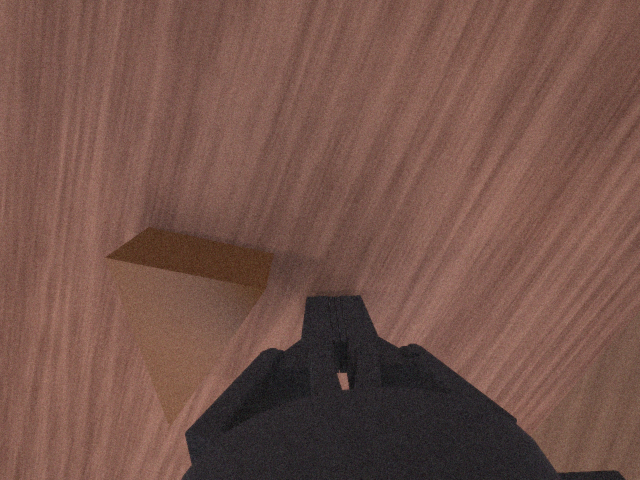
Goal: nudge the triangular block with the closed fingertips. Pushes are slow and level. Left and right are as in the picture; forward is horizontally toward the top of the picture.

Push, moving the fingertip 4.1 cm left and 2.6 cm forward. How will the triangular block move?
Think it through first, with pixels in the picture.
The push goes from [333, 310] to [232, 257].
In the picture, it goes mostly left.
The center of mass is at [194, 308]. Projected to the push's height, it's at [201, 296].
The push's line passes above the center of mass.
Pushing left, above the center of mass, turns it counterclockwise.
Answer: It slides, and turns counterclockwise by about 40° (seen from above).
